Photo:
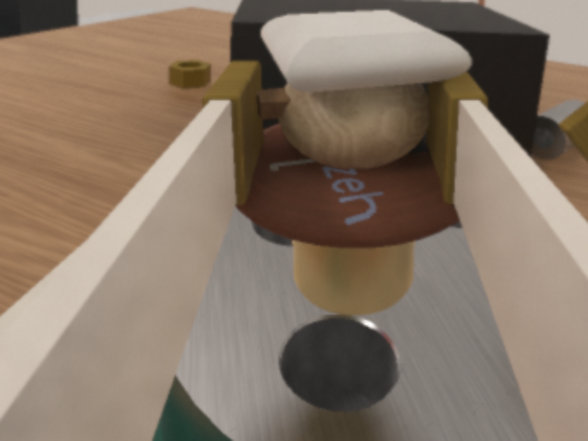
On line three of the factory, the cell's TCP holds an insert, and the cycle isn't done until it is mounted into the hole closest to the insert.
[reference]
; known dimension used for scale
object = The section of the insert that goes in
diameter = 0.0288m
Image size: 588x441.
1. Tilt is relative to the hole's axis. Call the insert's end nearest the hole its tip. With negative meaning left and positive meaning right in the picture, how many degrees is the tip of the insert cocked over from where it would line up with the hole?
4°
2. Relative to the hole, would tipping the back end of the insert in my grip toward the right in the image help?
Yes
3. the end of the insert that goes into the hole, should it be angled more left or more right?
left
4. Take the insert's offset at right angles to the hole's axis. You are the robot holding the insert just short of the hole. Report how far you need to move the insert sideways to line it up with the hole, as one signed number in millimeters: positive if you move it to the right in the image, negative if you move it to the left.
-2 mm
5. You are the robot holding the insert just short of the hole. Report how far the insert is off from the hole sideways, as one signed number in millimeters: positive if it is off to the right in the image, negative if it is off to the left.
+2 mm
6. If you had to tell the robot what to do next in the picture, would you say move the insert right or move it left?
I'd say move it left.
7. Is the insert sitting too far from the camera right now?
Yes
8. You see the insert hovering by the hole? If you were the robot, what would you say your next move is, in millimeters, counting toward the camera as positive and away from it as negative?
+1 mm
